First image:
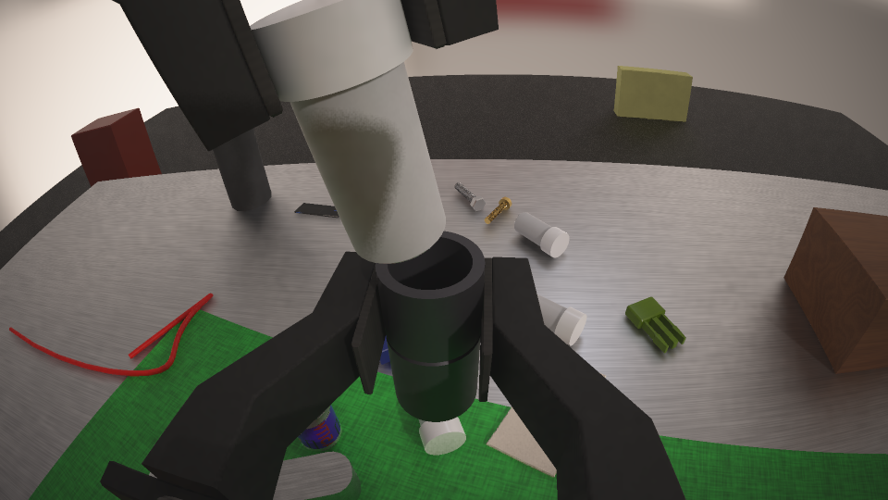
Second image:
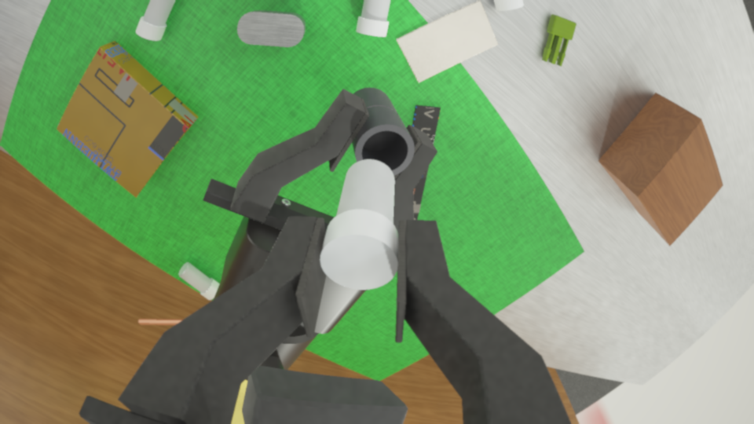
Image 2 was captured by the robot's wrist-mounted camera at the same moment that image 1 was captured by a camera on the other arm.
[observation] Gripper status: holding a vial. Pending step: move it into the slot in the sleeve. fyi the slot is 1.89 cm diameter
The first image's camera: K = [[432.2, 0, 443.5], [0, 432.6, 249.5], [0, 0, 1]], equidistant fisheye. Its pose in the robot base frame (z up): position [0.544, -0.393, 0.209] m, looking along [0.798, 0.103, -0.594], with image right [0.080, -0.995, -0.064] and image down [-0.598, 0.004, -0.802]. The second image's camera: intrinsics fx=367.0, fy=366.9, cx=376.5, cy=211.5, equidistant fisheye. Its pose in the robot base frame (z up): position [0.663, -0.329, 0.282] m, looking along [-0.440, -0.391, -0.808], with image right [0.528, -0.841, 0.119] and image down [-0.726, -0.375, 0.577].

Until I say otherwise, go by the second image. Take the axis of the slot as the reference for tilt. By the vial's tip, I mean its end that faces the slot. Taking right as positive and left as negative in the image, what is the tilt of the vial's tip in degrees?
12°
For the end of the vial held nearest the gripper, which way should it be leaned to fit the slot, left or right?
right
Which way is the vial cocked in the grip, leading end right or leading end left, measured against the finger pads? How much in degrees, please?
0°
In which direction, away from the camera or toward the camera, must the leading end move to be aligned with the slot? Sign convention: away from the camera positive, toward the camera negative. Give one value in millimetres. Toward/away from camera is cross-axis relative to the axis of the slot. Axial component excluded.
-1.9
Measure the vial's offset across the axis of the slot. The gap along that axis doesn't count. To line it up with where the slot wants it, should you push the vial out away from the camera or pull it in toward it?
Pull in
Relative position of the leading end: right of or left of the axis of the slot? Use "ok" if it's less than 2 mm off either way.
Left
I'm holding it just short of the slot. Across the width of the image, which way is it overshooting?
To the left.
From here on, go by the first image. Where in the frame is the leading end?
[399, 232]
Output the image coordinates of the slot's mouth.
[429, 261]
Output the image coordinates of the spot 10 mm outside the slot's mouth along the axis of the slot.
[428, 223]
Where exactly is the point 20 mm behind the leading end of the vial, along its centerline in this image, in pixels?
[367, 141]
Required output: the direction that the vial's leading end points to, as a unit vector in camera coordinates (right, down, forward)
[0.21, 0.72, 0.67]
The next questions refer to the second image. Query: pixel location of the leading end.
[370, 179]
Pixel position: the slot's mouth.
[385, 152]
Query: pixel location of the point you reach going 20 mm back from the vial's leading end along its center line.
[365, 211]
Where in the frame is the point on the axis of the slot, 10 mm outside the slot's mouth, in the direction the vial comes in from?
[389, 164]
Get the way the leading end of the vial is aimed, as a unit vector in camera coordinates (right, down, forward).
[0.06, -0.60, 0.79]
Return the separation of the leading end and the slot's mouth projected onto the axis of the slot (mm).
12.9
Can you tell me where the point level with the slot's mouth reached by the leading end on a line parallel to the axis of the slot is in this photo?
[365, 162]
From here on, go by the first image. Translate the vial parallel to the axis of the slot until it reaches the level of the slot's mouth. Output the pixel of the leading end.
[404, 283]
